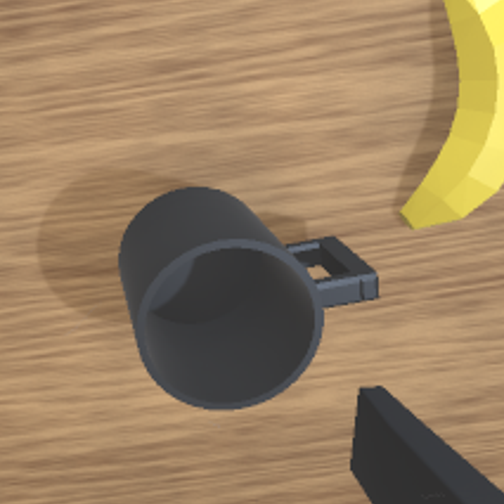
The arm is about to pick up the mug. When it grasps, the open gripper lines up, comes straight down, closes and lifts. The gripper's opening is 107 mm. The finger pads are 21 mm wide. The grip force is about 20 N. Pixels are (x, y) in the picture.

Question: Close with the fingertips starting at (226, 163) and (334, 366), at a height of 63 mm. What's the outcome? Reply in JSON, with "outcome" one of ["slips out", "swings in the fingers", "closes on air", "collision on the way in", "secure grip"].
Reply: {"outcome": "secure grip"}
